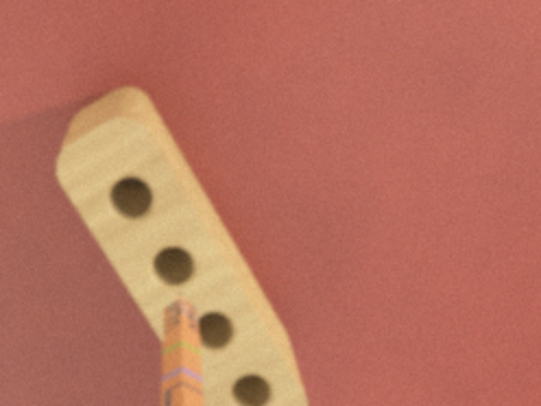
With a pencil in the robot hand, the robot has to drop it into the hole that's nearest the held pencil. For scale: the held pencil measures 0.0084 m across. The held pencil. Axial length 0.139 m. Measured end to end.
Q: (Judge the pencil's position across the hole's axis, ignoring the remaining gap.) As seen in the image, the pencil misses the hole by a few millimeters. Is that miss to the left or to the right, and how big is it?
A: To the right, 1.3 mm
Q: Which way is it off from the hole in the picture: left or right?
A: Right
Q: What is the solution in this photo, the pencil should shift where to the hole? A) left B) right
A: A
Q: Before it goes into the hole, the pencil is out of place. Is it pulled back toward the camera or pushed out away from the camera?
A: Pushed out
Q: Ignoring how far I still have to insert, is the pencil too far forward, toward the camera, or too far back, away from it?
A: It's too far back.
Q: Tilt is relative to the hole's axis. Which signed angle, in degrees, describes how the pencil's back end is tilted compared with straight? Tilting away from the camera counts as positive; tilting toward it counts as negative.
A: -3°
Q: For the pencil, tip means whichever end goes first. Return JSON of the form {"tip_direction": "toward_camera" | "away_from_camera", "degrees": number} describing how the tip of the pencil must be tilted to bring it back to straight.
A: {"tip_direction": "toward_camera", "degrees": 3}
